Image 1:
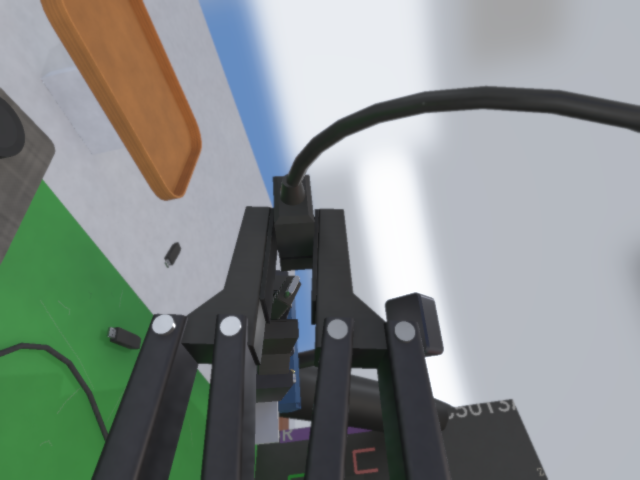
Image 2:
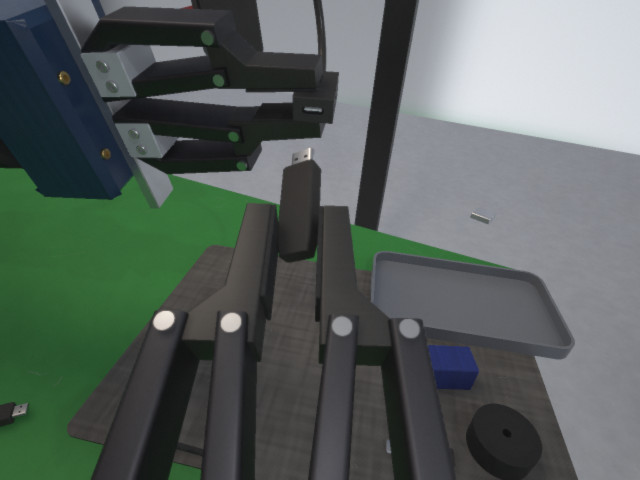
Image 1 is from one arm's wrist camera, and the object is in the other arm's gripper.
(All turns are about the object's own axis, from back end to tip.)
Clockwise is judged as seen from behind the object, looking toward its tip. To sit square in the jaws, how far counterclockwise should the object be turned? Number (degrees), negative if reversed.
-28
